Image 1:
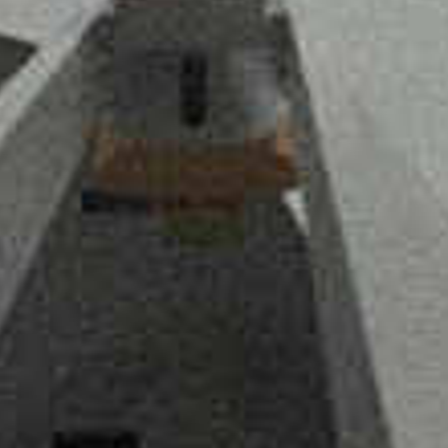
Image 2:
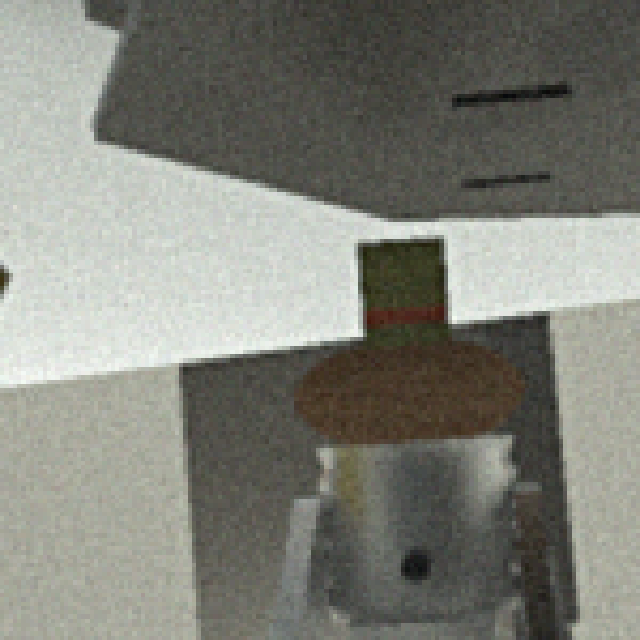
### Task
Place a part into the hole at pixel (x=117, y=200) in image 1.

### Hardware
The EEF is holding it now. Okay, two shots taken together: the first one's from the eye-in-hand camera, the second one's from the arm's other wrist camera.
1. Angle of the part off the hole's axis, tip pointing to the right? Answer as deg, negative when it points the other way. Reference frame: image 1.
-1

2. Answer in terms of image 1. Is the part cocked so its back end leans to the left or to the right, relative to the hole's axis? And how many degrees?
1° right
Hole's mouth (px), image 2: (507, 180)
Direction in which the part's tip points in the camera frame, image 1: [0.00, 0.73, 0.69]
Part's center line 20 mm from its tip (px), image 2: (411, 404)
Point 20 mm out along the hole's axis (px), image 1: (104, 113)
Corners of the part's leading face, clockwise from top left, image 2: (358, 241), (442, 235), (443, 239), (361, 245)
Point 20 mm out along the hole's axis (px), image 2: (522, 329)
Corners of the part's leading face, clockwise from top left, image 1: (167, 227), (238, 227), (238, 247), (166, 247)
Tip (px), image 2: (401, 240)
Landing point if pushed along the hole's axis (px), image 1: (205, 274)
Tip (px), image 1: (202, 237)

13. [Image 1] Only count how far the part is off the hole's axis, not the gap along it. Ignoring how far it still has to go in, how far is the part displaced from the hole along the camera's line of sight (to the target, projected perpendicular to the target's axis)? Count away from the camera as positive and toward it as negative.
-16.1 mm

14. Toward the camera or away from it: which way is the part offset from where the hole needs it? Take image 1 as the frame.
Toward
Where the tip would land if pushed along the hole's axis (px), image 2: (394, 168)

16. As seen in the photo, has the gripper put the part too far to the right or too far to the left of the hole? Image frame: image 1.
It has put it too far to the right.

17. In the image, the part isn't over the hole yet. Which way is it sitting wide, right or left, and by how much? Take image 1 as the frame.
Right, 11.9 mm
